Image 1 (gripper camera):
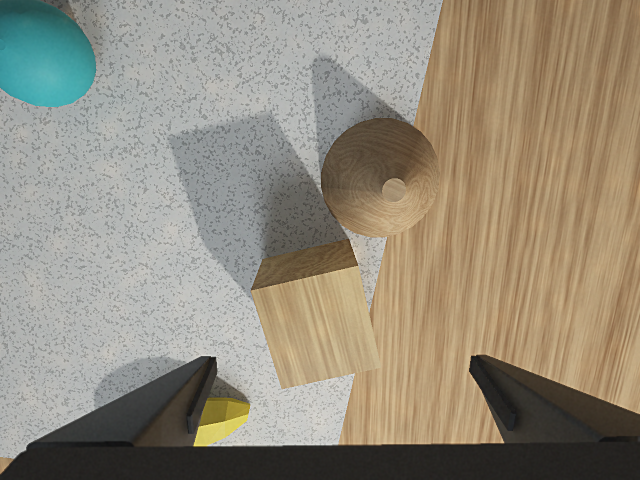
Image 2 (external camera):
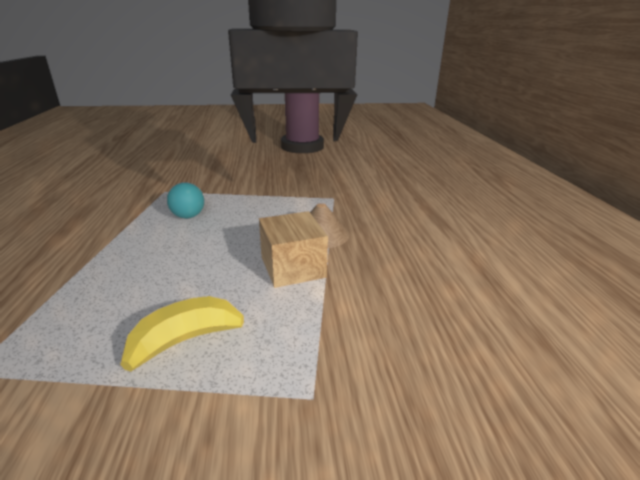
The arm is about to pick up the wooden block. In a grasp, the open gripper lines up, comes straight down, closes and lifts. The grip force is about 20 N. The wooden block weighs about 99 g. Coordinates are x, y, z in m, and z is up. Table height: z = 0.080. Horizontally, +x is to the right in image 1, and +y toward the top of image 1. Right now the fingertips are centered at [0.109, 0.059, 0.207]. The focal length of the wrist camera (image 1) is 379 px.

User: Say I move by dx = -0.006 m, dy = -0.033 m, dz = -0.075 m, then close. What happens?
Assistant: The fingers miss it, and close on air.

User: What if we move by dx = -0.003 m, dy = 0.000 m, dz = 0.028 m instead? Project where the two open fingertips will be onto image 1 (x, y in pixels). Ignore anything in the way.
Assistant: [176, 437] and [506, 433]

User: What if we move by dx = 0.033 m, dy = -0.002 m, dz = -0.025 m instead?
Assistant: [323, 328] and [529, 327]

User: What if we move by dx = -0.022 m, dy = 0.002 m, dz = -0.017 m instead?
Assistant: [165, 330] and [388, 329]

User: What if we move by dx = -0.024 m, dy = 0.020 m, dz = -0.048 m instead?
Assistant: [181, 252] and [368, 252]
